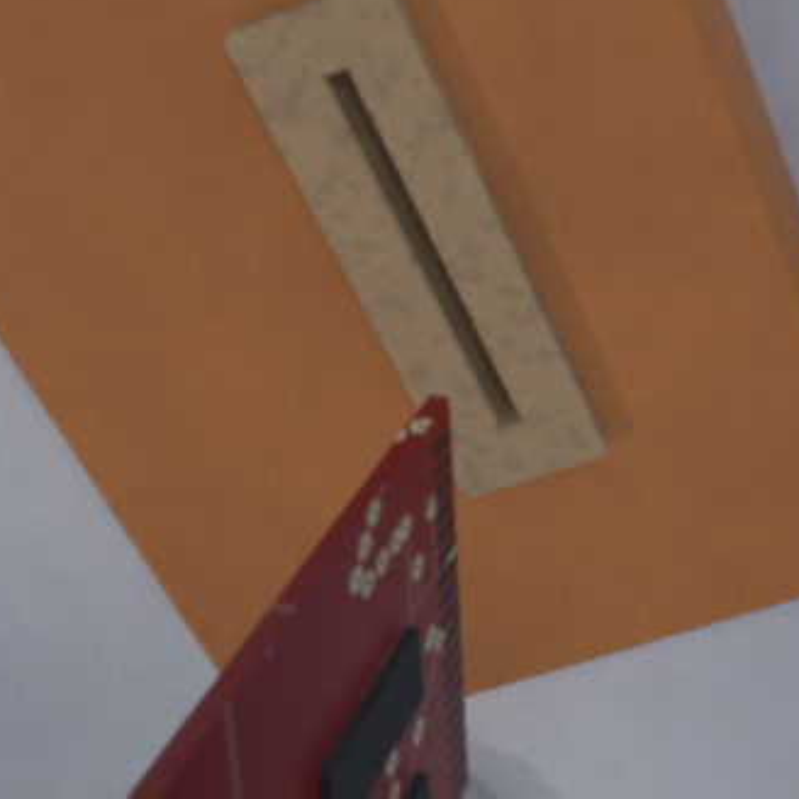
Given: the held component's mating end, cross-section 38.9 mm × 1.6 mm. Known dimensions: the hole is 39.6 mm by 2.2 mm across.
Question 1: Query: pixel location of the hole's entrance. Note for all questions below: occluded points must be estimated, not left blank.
(428, 260)
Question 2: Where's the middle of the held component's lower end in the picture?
(451, 598)
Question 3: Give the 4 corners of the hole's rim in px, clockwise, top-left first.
(324, 79), (347, 71), (521, 422), (500, 429)
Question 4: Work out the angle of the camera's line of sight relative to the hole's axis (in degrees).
31 degrees
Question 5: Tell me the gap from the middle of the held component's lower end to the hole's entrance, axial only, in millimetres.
23.8 mm
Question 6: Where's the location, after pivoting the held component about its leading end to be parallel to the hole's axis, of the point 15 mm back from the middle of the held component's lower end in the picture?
(421, 746)
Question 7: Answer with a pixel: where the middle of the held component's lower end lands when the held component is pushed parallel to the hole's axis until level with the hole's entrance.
(486, 425)
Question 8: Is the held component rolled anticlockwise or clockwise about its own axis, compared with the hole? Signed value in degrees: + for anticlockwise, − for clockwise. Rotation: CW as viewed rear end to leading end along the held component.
-21
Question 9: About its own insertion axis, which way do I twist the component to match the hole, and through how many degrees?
Counterclockwise, through 21 degrees.
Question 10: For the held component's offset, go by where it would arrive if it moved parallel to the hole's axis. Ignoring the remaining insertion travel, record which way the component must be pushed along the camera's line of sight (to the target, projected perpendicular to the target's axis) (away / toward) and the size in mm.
Toward, 16.6 mm
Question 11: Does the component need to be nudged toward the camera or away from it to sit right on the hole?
Toward it
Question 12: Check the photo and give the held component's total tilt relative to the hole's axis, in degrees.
14 degrees
